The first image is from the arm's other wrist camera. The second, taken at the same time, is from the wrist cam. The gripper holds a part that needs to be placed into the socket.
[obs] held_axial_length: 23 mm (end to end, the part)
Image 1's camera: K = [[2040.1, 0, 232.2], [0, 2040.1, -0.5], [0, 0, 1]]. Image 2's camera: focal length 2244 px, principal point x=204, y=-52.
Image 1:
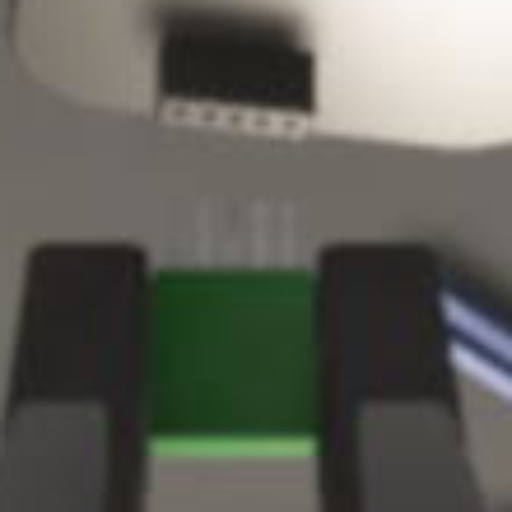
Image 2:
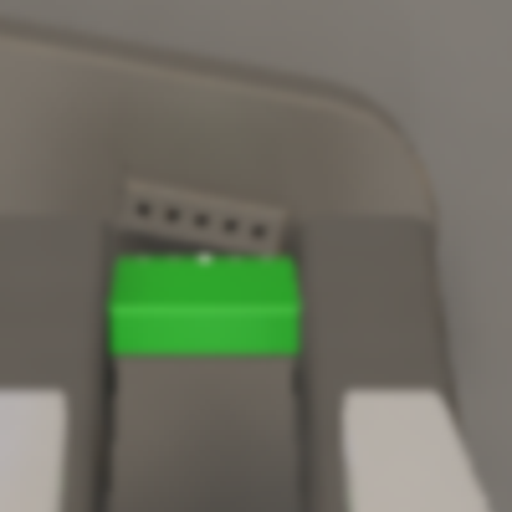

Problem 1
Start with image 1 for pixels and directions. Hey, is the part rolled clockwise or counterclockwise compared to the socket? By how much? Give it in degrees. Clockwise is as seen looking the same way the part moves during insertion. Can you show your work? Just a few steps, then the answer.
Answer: Across its tip, its midline runs from x=170, y=206 to x=294, y=206
Matched to the socket, that would run from x=171, y=199 to x=293, y=212
So it's rolled about 11° counterclockwise
Final answer: 11 deg counterclockwise
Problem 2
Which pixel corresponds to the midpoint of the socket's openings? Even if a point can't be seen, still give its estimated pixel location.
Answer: x=235, y=119
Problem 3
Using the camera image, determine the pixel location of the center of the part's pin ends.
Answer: x=232, y=206
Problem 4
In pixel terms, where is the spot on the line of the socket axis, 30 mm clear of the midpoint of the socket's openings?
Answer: x=236, y=418
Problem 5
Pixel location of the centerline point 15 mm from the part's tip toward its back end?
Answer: x=232, y=358
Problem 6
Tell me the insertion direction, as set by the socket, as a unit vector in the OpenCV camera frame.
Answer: [0.00, -0.79, 0.61]
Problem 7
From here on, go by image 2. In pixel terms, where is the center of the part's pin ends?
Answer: x=204, y=261
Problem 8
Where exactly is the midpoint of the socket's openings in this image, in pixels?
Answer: x=201, y=222
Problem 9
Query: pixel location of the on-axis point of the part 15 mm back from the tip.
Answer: x=204, y=304
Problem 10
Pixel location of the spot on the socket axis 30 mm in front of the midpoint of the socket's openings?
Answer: x=200, y=304
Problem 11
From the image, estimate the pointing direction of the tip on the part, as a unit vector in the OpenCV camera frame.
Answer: [0.00, -0.08, 1.00]
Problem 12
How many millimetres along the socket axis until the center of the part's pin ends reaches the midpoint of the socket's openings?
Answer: 10.1 mm
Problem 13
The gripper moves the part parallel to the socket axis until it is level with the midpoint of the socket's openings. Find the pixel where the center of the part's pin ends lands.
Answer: x=204, y=235
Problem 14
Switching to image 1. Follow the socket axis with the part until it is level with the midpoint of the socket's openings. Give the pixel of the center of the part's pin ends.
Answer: x=232, y=111
